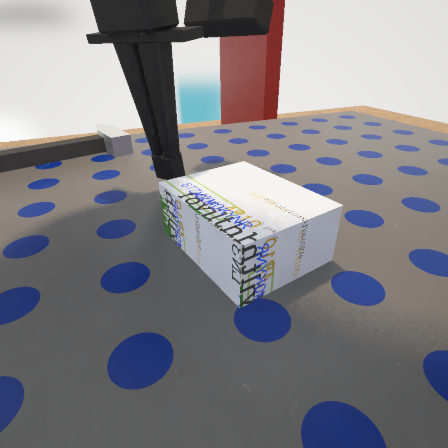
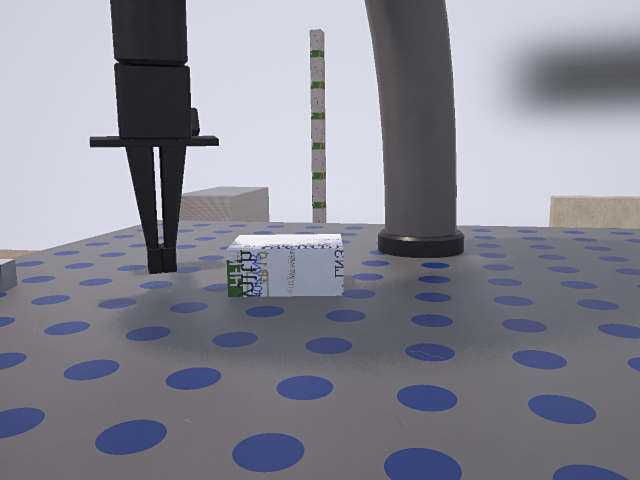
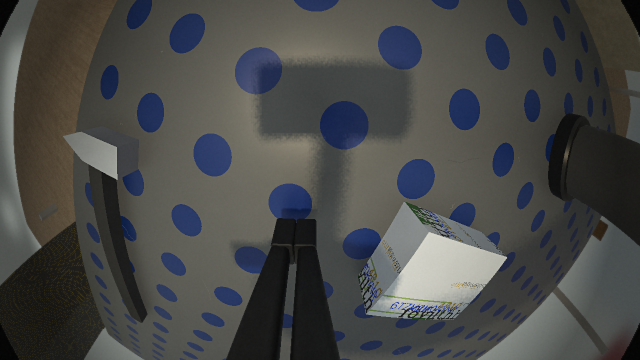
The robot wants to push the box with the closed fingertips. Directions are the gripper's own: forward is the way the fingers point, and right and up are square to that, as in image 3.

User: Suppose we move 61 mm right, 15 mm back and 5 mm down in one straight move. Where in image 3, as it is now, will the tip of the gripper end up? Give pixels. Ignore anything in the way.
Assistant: [407, 250]

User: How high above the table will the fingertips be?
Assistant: 28 mm

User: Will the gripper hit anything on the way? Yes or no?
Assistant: Yes
